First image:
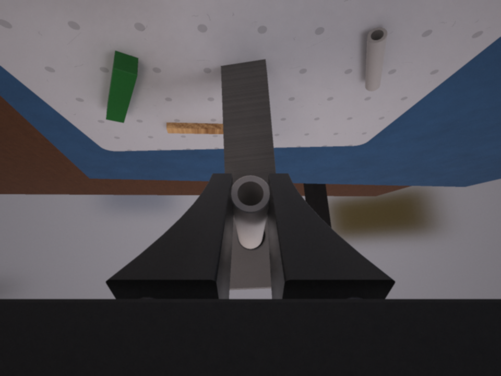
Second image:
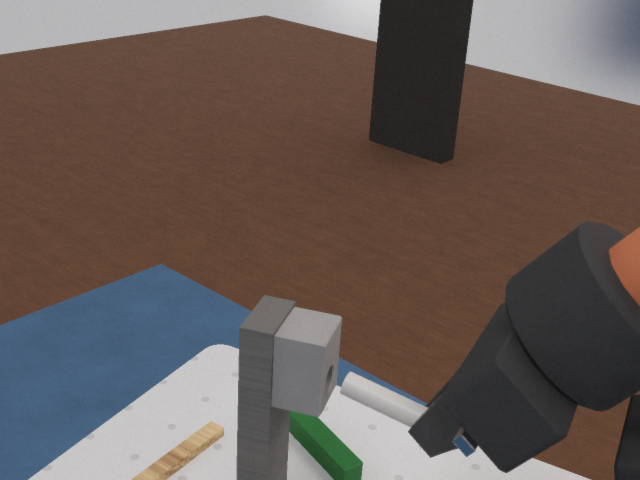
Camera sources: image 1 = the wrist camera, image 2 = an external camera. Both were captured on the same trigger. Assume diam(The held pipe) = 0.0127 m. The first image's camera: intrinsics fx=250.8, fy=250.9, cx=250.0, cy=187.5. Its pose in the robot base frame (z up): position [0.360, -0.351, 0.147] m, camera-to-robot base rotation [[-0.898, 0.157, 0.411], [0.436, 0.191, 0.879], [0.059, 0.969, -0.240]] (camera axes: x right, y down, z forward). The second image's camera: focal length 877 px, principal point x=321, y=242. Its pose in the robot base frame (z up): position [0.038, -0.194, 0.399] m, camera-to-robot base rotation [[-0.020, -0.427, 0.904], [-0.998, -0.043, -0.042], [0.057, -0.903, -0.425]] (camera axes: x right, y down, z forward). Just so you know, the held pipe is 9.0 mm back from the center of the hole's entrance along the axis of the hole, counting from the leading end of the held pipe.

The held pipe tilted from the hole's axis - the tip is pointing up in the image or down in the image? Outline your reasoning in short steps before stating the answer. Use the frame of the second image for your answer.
Tip at x=345, y=382
30 mm back along its center line: x=398, y=407
If it were straight, that would be at x=402, y=395
The difference has a component of 13.1 px down in the image
At about 1.98 px/mm, that's 13.1 / 1.98 = 6.6 mm
Its tail end leans asin(6.6 / 30) = 13° that way, so its tip points up in the image
=> up
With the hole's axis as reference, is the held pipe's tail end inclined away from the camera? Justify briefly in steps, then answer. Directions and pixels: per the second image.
If it were straight, the held pipe would be seen about 80° from end-on
It's seen about 78° from end-on
Its tail end leans 80 - 78 = 2° towards the camera, so its tip points away from the camera
=> no
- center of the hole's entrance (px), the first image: x=251, y=235
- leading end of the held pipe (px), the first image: x=250, y=236
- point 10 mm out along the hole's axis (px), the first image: x=249, y=234
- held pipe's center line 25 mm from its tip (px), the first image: x=250, y=224
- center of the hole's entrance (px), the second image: x=329, y=380
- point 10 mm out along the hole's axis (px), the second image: x=347, y=384
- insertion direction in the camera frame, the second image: [-0.96, -0.17, 0.24]
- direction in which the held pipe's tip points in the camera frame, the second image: [-0.88, -0.38, 0.29]
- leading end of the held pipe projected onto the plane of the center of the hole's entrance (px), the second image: x=329, y=379
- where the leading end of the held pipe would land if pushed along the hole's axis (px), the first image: x=252, y=237
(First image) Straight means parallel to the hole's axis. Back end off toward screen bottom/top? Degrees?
Toward screen top, 10°
